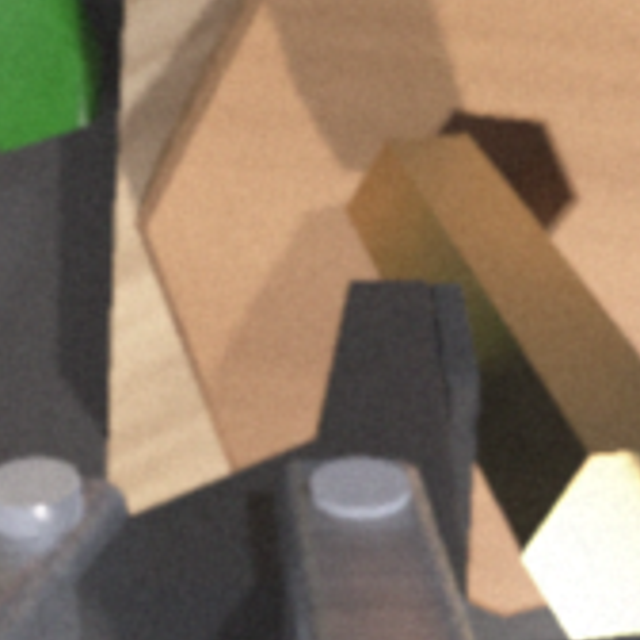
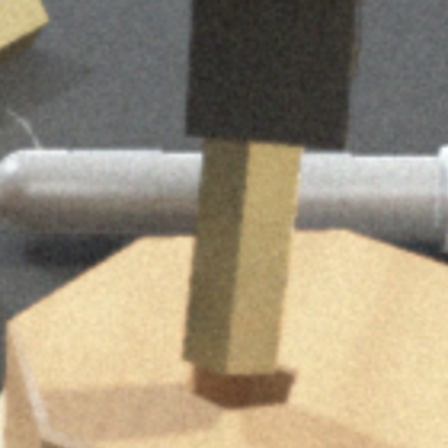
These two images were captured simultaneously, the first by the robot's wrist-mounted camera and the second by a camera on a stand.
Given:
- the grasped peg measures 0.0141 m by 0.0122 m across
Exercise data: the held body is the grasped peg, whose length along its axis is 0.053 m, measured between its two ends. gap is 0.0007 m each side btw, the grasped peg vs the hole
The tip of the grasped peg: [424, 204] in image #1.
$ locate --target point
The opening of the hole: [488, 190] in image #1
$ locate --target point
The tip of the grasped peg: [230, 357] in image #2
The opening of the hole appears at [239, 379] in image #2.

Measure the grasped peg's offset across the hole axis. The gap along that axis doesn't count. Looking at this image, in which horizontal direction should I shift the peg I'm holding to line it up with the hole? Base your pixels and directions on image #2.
To the right.

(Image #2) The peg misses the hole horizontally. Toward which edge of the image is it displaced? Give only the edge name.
left

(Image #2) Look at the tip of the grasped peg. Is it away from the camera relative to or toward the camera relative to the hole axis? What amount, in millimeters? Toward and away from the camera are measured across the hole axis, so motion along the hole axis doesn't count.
Toward, 6.0 mm

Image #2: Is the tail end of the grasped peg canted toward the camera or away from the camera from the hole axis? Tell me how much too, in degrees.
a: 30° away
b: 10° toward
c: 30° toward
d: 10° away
d

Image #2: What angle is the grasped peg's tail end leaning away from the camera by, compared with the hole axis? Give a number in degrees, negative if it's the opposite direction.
10

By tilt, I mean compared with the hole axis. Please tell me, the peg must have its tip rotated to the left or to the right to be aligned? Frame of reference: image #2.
To the right.

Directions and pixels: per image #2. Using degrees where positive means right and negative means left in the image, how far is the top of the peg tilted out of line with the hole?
2°

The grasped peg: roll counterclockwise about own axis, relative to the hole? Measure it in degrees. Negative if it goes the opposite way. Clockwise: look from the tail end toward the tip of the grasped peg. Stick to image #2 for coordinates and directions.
5

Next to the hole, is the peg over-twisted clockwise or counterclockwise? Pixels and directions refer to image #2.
counterclockwise
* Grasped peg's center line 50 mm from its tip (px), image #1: [623, 516]
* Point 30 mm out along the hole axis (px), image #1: [526, 328]
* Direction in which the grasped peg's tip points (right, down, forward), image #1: [-0.18, -0.51, 0.84]
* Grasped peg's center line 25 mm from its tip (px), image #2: [250, 170]
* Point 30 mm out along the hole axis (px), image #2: [254, 173]
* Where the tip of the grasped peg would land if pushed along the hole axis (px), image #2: [227, 401]
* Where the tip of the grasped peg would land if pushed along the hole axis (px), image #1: [420, 179]
